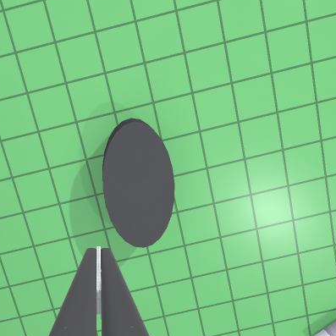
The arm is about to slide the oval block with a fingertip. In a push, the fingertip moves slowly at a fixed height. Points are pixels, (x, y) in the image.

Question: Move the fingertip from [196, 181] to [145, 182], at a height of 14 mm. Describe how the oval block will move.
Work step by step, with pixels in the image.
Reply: In the image, it goes mostly left.
The center of mass is at [137, 182].
The push's line passes through the center of mass.
Pushing left, through the center of mass, slides it with almost no turn.
Answer: It slides along with almost no turn.
